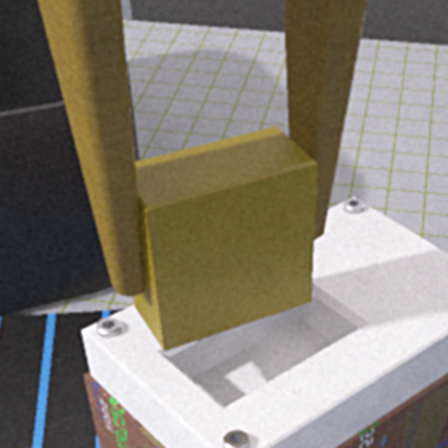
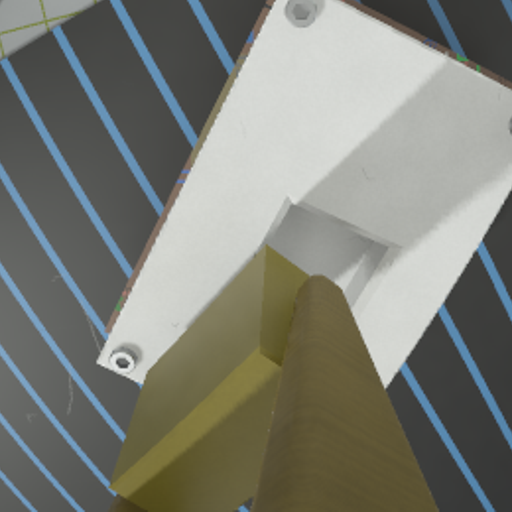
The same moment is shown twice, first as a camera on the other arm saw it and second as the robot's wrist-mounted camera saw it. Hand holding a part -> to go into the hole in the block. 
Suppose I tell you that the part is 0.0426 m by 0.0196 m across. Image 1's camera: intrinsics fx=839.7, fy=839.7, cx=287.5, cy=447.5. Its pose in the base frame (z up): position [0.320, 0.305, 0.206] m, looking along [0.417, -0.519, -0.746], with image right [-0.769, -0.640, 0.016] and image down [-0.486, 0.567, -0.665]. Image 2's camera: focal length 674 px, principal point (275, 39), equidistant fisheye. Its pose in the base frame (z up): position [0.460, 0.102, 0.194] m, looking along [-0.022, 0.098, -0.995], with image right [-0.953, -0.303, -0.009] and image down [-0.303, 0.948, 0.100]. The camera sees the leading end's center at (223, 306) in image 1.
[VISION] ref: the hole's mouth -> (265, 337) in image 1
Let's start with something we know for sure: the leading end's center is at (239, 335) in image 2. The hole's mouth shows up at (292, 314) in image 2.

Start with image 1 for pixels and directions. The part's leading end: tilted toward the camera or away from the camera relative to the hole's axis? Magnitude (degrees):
0°
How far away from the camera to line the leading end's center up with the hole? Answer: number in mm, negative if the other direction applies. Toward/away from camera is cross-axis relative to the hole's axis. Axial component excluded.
-3.7
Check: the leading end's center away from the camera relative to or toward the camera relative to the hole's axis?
Away
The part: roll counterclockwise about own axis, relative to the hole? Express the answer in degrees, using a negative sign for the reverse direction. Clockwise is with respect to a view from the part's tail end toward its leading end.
-13
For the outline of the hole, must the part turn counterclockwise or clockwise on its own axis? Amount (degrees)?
Counterclockwise, 13°
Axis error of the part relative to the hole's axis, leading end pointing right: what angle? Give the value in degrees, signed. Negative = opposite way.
0
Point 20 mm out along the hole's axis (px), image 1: (265, 276)
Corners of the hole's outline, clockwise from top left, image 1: (167, 351), (301, 281), (360, 322), (225, 402)
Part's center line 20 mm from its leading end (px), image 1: (220, 242)
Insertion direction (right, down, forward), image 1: [-0.02, 0.67, 0.75]
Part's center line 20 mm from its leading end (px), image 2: (233, 386)
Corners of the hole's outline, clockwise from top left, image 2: (291, 206), (390, 250), (292, 405), (200, 368)
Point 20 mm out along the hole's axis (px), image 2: (293, 360)
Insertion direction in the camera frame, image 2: [0.01, -0.10, 0.99]
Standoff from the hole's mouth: 7.7 mm
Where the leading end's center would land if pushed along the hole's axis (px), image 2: (241, 318)
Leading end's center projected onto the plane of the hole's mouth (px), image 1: (225, 329)
